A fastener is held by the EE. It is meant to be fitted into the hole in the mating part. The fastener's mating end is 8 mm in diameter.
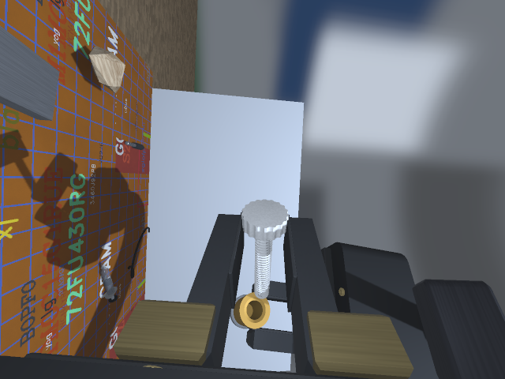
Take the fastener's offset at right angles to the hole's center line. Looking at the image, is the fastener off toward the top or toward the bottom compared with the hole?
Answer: It's off toward the top of the image.
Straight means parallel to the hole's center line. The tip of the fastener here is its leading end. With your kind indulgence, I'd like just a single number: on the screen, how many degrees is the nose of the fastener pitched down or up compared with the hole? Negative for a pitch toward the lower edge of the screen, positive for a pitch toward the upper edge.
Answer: -28°
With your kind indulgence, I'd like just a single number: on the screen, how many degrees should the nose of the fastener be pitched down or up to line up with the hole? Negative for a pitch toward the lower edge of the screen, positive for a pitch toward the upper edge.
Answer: +28°
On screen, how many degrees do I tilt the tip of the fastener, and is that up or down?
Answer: 28°, up
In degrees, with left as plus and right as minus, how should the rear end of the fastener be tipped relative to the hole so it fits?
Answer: -9°
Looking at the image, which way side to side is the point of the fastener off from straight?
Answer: Right
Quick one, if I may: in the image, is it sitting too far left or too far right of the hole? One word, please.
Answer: right
